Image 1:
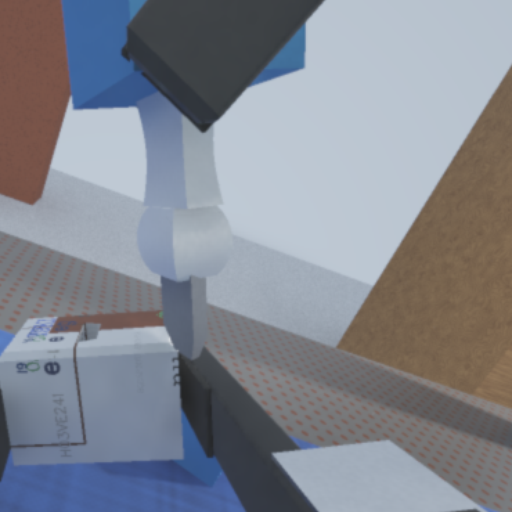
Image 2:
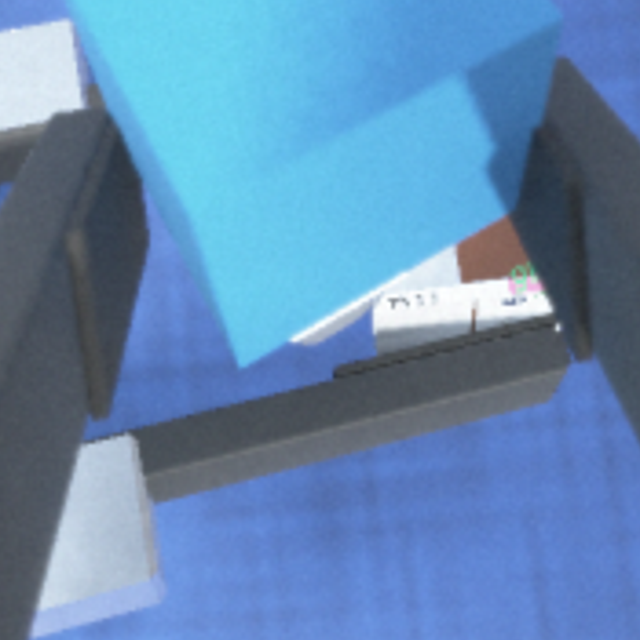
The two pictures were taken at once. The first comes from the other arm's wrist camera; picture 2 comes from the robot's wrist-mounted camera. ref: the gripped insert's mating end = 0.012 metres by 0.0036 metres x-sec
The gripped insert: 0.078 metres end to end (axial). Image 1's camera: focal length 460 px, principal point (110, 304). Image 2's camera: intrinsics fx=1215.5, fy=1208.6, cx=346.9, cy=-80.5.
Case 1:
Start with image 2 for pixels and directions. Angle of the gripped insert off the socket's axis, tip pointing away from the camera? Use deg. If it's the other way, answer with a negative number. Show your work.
Tip at (332, 324)
50 mm back along its center line: (312, 144)
If it were straight, that would be at (303, 144)
The difference has a component of 0.0 px further from the camera
At about 9.97 px/mm, that's 0.0 / 9.97 = 0.0 mm
Its back end leans asin(0.0 / 50) = 0° that way
=> 0

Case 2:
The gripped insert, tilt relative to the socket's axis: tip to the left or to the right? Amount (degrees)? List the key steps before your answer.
Tip at (332, 324)
50 mm back along its center line: (312, 144)
If it were straight, that would be at (303, 144)
The difference has a component of 8.2 px to the right
At about 10.98 px/mm, that's 8.2 / 10.98 = 0.7 mm
Its back end leans asin(0.7 / 50) = 1° that way, so its tip points to the left
=> Left, 1 deg

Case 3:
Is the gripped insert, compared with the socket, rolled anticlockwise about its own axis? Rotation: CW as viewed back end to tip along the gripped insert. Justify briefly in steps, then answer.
Across its tip, its midline runs from (309, 338) to (355, 311)
Matched to the socket, that would run from (306, 328) to (358, 321)
So it's rolled about 24° anticlockwise
=> Yes

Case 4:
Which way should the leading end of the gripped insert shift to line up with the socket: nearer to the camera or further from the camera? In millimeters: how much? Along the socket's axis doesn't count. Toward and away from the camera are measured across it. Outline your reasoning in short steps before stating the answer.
Image 2: tip at (332, 324), socket at (437, 159)
Image 1: tip at (187, 353), socket at (89, 331)
Let g be the gap along the axis, d the offset away from image 2's camera, and s the offset to the right in image 2
s ≈ -14.4 mm
In image 2 it looks -20.9 mm out along the axis: 0.43 g + 0.9 d + 0.09 s = -20.9
In image 1 it looks -6.2 mm out along the axis: 0.94 g + 0.08 d + 0.32 s = -6.2
Solving: g = 0.2 mm, d = -21.9 mm
=> Further, 21.9 mm

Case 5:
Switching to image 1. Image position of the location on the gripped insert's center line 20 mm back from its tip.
(182, 248)

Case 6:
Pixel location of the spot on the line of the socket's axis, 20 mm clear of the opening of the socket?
(79, 244)

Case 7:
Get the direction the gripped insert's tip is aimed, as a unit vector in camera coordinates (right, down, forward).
[0.09, 0.96, 0.27]

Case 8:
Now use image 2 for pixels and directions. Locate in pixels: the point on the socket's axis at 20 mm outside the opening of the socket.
(440, 87)

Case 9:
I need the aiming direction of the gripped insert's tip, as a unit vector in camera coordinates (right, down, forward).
[0.03, 0.60, 0.80]

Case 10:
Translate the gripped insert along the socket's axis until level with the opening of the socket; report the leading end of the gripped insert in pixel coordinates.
(332, 325)

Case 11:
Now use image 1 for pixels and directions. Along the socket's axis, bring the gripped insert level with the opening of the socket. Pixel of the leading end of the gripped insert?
(187, 354)
